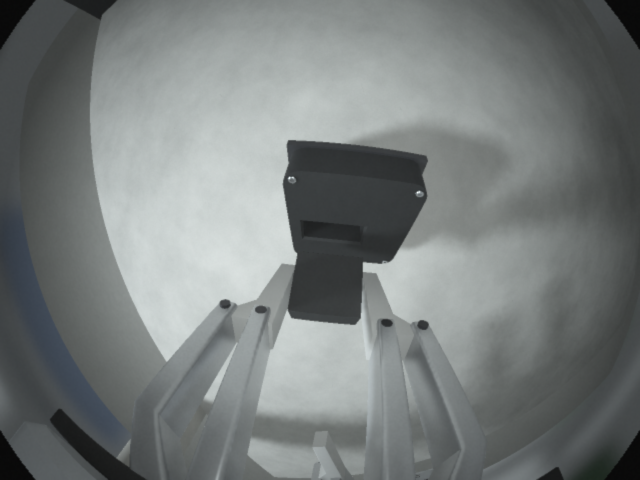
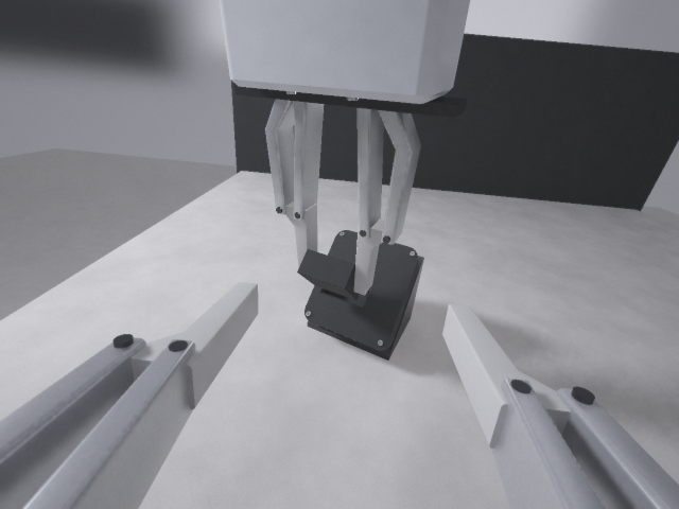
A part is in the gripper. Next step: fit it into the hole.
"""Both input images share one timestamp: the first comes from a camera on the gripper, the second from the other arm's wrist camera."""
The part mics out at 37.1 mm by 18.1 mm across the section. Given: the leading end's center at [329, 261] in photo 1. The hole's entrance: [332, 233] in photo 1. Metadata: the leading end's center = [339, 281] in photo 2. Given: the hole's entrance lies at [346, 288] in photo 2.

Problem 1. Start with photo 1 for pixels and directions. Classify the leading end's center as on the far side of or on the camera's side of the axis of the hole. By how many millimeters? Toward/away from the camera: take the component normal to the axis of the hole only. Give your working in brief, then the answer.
Photo 1: leading end at [329, 261], hole at [332, 233]
Photo 2: leading end at [339, 281], hole at [346, 288]
Let g be the gap along the axis, d the offset away from photo 1's camera, and s the offset to the right in photo 1
s ≈ -0.1 mm
In photo 1 it looks 16.7 mm out along the axis: 0.83 g + 0.56 d = 16.7
In photo 2 it looks 0.0 mm across the axis (down is positive): 0.92 d - 0.4 s = 0.0
Solving: g = 20.1 mm, d = 0.0 mm
So: 0.0 mm
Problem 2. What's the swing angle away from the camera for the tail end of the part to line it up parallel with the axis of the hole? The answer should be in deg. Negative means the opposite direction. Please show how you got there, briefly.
Leading end at [329, 261]
30 mm back along its center line: [324, 310]
If it were straight, that would be at [324, 310]
The difference has a component of 0.0 px towards the camera
At about 0.46 px/mm, that's 0.0 / 0.46 = 0.0 mm
Its tail end leans asin(0.0 / 30) = 0° that way
So: 0
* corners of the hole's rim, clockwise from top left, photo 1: [302, 221], [364, 227], [359, 243], [304, 238]
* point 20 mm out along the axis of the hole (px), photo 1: [329, 261]
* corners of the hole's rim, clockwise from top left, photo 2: [330, 271], [371, 285], [362, 306], [322, 291]
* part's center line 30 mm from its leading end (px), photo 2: [327, 270]
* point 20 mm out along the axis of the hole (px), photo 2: [339, 282]
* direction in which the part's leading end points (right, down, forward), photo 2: [0.27, 0.35, 0.90]
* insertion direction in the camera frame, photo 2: [0.27, 0.35, 0.90]
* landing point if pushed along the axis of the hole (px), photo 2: [346, 288]
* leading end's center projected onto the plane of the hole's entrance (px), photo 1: [332, 233]
